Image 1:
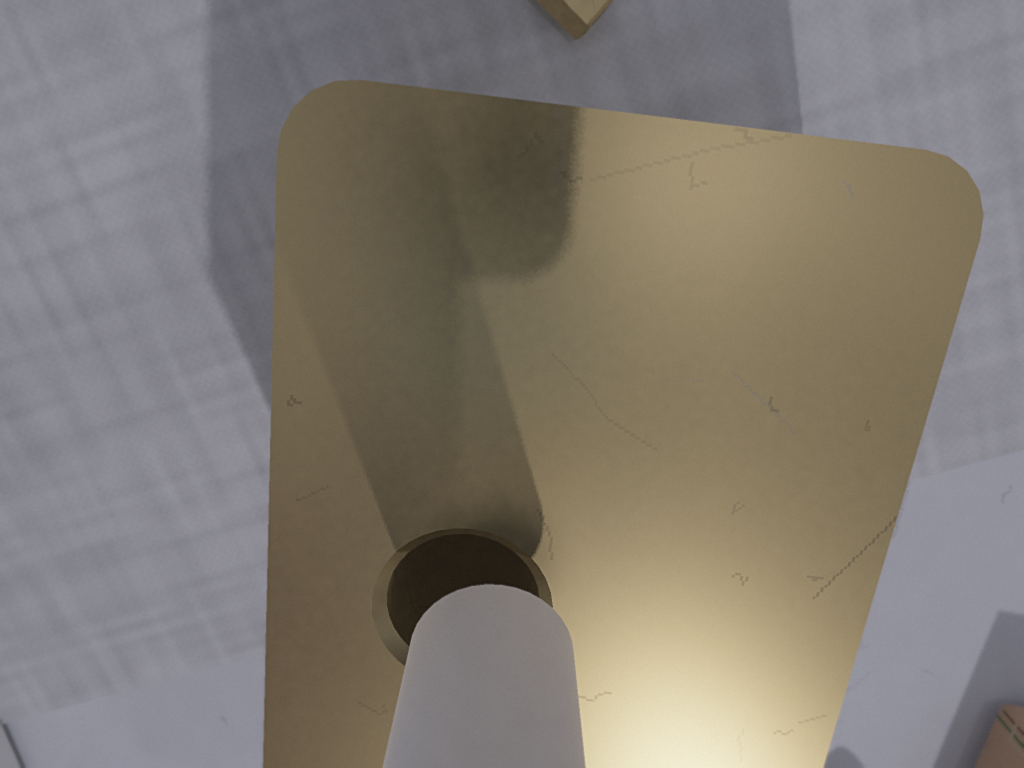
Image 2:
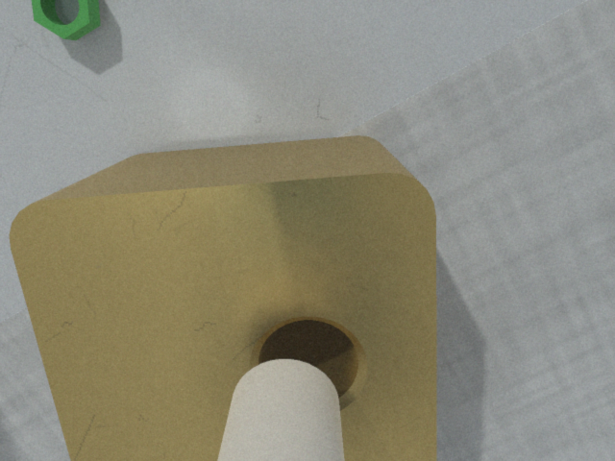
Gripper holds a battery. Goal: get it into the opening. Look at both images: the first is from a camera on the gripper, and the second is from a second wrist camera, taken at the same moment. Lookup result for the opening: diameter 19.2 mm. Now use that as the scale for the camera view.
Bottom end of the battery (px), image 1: (491, 654)
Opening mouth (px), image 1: (462, 609)
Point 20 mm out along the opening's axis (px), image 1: (447, 728)
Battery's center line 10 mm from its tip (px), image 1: (488, 718)
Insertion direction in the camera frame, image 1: [0.01, -0.30, 0.95]
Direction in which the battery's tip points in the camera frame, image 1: [0.01, -0.30, 0.95]
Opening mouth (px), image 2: (308, 369)
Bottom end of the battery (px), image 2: (285, 404)
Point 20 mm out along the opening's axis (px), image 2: (308, 446)
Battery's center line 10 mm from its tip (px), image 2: (282, 446)
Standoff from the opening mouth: 8.9 mm
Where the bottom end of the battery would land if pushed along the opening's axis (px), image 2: (287, 374)
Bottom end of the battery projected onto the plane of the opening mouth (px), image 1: (494, 608)
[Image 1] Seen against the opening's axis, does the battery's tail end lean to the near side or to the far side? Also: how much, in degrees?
0°
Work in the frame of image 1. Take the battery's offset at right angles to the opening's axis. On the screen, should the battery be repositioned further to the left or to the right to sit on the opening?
It should be repositioned further to the left.
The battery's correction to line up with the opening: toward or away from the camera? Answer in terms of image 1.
Away
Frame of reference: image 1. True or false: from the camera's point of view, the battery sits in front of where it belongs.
True
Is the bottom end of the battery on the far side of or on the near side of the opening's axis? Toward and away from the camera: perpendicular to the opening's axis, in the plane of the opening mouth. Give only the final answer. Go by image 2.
Far side
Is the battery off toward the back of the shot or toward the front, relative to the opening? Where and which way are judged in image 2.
Toward the back
